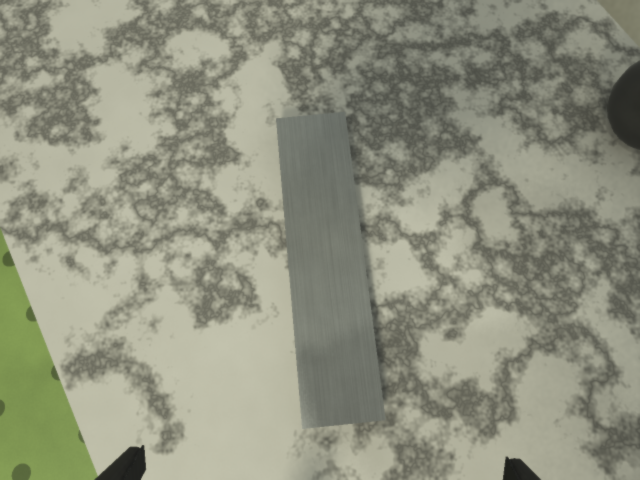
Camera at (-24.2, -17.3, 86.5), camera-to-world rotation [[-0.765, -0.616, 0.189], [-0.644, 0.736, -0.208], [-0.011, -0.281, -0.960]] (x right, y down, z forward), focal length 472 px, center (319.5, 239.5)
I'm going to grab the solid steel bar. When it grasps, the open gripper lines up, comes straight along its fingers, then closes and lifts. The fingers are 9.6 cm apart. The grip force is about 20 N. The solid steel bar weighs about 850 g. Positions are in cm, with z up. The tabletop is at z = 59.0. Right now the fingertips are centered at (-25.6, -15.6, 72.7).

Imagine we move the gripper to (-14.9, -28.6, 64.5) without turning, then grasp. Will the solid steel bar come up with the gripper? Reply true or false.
false
